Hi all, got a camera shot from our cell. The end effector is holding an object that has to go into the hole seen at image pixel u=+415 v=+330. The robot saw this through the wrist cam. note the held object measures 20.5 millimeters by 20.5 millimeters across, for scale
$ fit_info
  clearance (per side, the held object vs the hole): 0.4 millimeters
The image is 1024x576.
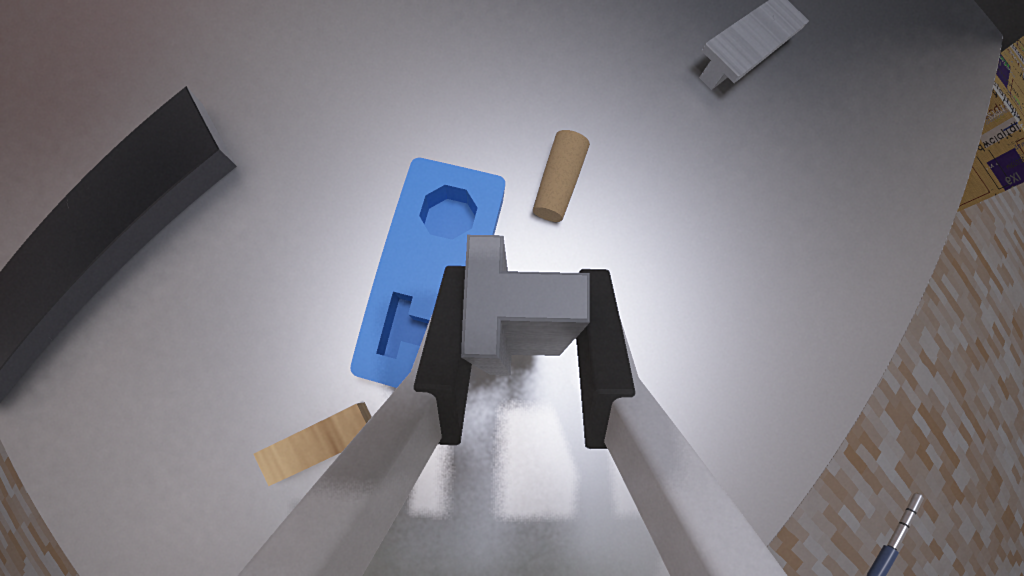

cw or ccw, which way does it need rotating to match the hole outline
cw
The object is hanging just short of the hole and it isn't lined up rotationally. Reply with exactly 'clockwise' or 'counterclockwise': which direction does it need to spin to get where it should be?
clockwise
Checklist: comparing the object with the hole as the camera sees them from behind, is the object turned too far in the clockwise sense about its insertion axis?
No
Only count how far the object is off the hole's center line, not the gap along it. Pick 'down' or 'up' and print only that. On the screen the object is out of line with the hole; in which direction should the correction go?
up
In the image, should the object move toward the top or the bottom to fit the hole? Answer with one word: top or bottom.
top
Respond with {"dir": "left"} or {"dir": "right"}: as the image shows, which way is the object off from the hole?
{"dir": "right"}
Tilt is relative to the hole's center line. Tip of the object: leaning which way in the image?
Right
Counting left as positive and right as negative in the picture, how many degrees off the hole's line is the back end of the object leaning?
5°
